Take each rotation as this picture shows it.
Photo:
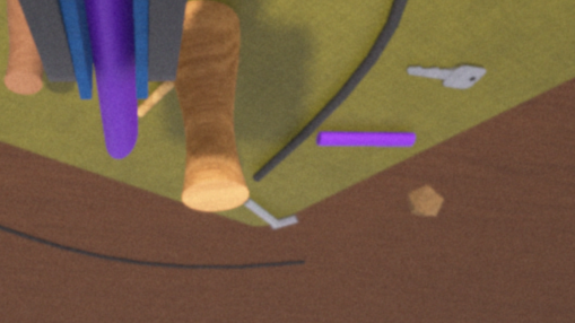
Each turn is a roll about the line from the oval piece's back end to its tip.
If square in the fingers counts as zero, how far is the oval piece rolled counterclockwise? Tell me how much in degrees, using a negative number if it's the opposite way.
-11
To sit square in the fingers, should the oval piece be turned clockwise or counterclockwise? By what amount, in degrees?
counterclockwise, 11°
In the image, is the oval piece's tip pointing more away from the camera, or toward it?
away
